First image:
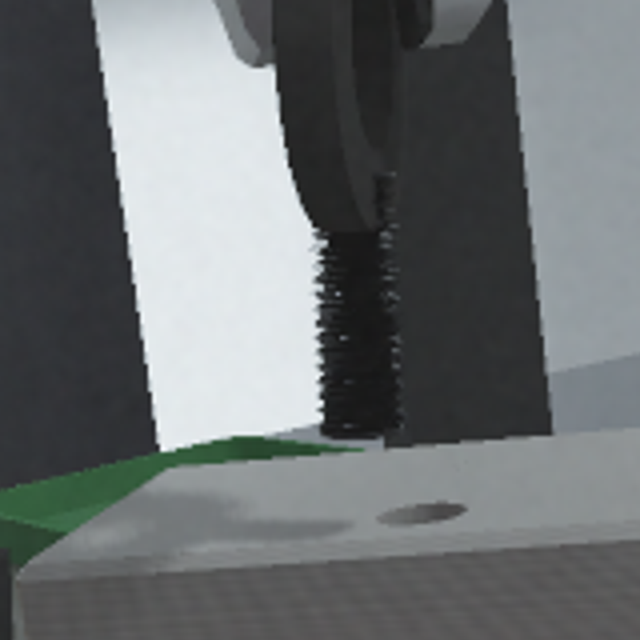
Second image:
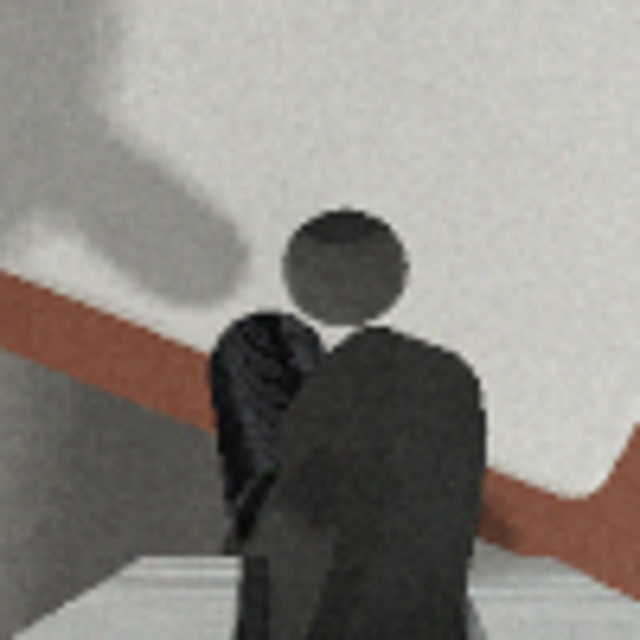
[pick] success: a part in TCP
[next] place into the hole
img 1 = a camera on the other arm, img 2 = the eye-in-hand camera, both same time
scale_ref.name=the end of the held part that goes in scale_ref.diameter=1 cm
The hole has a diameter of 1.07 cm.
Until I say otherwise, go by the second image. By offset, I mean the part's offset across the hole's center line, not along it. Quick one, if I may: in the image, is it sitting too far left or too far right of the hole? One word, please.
left

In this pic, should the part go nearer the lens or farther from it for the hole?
Nearer

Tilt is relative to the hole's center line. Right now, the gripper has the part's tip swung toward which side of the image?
Left
